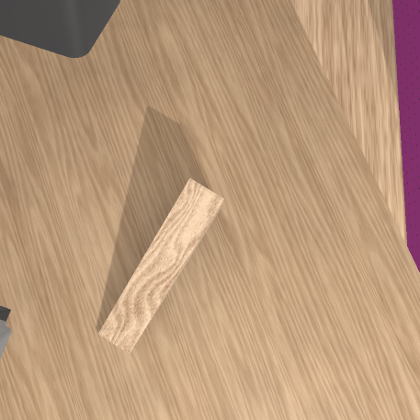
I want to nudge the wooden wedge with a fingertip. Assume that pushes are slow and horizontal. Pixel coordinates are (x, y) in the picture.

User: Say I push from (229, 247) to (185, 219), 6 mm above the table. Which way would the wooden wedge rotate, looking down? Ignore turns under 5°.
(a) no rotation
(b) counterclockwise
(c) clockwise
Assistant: b
